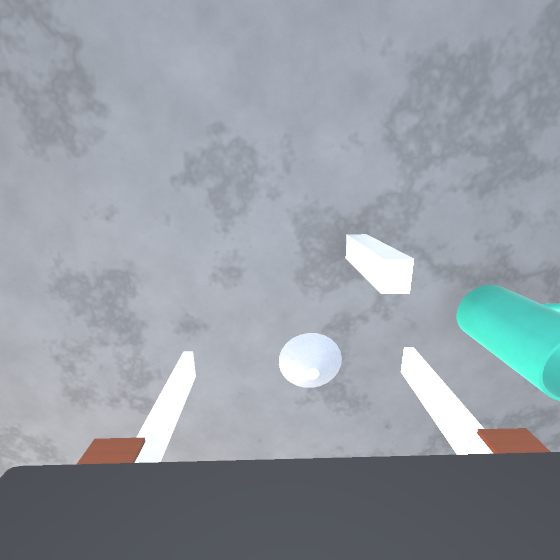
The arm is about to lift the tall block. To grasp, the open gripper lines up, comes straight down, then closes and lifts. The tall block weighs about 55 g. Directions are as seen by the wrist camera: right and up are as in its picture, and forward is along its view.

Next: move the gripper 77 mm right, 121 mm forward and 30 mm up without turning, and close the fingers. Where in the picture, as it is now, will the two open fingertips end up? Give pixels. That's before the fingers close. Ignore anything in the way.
(324, 289) and (432, 287)

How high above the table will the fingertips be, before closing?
70 mm

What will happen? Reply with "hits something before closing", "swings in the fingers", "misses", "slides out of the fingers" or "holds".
misses

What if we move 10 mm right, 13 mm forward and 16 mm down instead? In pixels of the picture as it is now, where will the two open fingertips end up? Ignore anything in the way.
(222, 386) and (410, 382)
